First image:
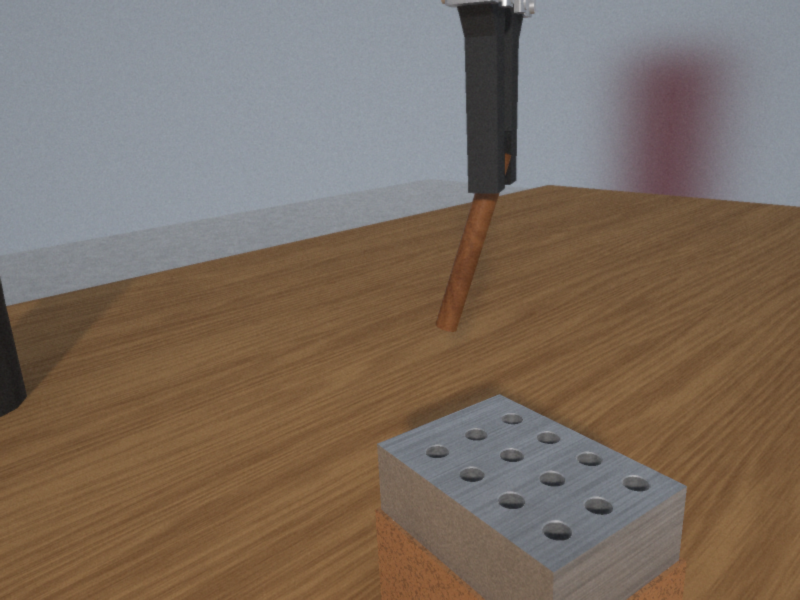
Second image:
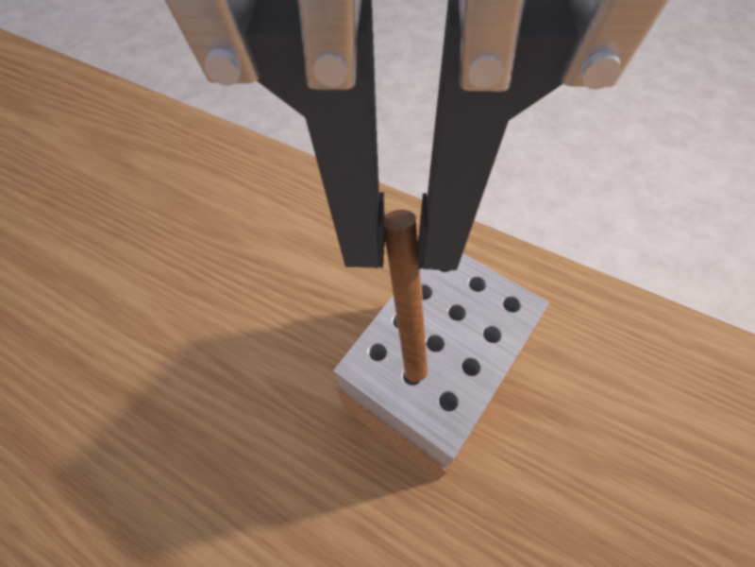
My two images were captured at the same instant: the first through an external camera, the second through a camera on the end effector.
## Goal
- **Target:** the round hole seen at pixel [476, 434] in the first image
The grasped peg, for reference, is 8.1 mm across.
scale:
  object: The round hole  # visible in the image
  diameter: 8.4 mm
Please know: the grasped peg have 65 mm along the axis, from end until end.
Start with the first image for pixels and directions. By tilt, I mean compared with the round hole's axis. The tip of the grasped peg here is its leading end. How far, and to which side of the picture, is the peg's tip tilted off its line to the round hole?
17° to the left
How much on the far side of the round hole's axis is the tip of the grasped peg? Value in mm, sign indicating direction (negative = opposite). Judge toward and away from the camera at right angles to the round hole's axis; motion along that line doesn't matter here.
3.2
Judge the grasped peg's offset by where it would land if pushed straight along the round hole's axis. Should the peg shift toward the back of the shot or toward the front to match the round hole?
Toward the front
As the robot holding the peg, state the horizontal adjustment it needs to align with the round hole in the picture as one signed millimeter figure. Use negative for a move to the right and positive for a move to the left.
-10.6 mm
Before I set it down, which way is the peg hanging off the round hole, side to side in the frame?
Left
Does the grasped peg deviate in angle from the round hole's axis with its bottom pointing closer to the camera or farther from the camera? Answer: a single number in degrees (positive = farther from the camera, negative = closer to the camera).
-2
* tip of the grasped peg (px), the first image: [445, 327]
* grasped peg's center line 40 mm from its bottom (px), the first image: [478, 222]
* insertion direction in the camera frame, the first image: [0.05, 0.95, 0.31]
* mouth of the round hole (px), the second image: [412, 375]
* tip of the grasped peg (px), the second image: [416, 371]
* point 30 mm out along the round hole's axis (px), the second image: [415, 353]
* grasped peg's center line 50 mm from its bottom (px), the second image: [404, 264]
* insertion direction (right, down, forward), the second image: [0.03, 0.48, 0.88]
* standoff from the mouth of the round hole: 42.4 mm
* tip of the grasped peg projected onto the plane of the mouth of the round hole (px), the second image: [411, 401]
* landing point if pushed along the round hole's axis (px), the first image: [448, 429]
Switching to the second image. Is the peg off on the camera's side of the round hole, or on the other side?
the camera's side
